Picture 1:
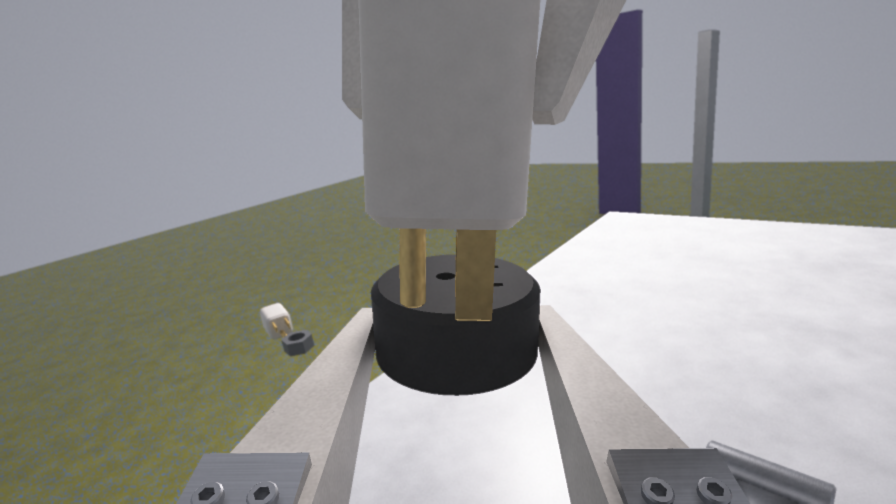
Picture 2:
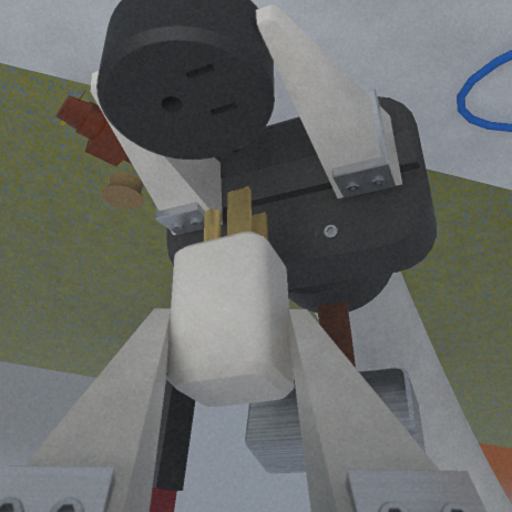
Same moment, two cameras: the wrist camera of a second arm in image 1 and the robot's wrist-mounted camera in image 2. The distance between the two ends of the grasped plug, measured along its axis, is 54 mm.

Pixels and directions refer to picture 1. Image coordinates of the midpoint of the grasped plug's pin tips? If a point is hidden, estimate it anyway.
[444, 304]
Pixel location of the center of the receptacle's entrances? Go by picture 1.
[468, 275]
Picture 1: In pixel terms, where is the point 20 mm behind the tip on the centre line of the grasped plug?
[446, 198]
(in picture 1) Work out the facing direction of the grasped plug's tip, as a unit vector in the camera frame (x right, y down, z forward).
[-0.02, 0.96, 0.28]
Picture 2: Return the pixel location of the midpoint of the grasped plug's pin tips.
[231, 207]
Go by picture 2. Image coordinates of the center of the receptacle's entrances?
[193, 97]
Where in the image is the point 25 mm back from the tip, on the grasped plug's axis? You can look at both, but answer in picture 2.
[231, 283]
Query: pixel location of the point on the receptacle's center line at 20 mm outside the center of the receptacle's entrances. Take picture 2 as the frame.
[188, 163]
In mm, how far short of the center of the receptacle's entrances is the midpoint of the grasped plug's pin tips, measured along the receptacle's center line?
8.3 mm
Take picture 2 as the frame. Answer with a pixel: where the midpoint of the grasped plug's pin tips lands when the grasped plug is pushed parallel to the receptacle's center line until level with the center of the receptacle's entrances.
[231, 184]
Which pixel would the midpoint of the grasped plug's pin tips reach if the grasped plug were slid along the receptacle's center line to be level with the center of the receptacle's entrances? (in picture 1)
[445, 344]
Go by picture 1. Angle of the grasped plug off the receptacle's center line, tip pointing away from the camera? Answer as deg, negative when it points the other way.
-2
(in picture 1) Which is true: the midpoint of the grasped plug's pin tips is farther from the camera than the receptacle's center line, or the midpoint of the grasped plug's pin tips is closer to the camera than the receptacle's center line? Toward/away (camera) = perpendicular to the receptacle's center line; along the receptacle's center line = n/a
Closer
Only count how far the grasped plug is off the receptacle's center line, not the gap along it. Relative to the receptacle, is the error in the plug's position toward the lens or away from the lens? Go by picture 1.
Toward the lens
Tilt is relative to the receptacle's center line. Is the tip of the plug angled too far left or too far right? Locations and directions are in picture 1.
Too far left
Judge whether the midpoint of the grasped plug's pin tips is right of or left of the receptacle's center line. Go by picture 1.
Left
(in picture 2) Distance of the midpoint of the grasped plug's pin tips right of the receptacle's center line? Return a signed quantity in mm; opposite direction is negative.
11.2
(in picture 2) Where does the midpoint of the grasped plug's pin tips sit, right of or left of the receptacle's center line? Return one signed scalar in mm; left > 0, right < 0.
-11.2
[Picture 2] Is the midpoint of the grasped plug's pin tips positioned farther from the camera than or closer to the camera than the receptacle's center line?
Farther
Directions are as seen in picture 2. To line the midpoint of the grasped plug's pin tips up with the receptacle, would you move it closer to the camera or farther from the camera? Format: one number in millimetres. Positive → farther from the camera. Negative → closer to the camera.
-33.9
